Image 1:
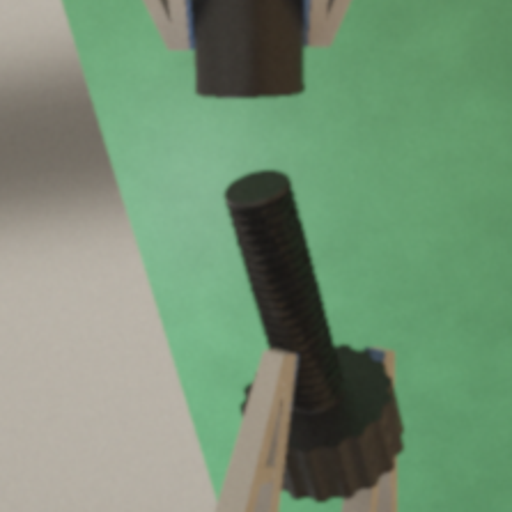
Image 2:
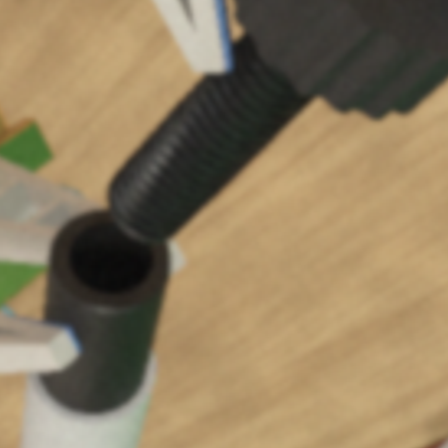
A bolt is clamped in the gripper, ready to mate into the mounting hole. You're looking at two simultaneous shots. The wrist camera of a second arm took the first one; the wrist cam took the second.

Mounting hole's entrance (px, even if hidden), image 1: x=249, y=93
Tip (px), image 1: x=256, y=185
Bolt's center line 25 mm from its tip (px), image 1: x=290, y=307
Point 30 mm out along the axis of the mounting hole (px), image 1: x=254, y=274
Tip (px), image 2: x=144, y=206
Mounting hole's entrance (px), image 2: x=111, y=257
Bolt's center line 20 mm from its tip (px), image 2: x=219, y=127
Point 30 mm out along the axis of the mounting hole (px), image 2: x=133, y=127
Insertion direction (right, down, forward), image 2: [-0.20, 0.63, 0.75]
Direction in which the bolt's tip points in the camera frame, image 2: [-0.54, 0.53, 0.65]
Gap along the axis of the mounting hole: 15.7 mm
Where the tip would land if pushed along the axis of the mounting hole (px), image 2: x=131, y=269
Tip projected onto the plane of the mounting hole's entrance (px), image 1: x=254, y=92

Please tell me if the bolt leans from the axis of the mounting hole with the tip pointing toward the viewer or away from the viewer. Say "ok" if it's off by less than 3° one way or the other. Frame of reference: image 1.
Toward

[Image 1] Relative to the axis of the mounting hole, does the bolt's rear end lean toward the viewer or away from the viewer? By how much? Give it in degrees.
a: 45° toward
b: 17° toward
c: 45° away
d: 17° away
d

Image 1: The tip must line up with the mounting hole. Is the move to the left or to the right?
Left

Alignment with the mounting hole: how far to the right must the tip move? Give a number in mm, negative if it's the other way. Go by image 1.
-0.7

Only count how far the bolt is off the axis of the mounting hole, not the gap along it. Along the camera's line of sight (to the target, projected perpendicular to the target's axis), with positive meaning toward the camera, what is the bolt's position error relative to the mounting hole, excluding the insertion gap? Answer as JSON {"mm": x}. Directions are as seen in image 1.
{"mm": -3.4}

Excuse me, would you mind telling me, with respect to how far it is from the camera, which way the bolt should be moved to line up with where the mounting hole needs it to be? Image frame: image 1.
Nearer the camera

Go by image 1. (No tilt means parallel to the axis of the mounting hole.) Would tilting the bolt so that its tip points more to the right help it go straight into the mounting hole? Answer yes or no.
yes

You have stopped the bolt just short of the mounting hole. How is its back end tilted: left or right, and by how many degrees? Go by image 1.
Right, 13°

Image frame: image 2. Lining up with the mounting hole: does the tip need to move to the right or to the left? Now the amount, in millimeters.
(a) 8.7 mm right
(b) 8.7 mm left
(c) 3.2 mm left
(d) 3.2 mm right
c
